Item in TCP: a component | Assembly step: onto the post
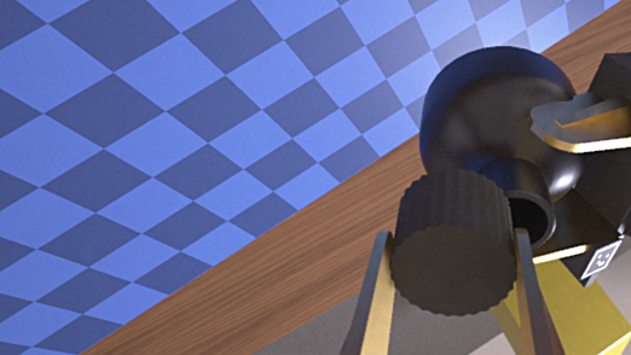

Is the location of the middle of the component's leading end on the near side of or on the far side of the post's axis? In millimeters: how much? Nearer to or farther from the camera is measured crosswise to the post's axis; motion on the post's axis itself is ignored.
near side, 6.8 mm
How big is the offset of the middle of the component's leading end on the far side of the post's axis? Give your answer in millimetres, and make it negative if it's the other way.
-6.8
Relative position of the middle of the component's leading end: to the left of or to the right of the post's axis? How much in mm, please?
left, 17.0 mm
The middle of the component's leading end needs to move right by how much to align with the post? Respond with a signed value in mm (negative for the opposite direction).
17.0
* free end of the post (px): (514, 223)
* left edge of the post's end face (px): (474, 225)
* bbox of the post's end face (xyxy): [474, 192, 554, 252]
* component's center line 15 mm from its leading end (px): (453, 254)
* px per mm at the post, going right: 3.5
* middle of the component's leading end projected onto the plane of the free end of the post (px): (454, 207)
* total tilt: 0.0 degrees
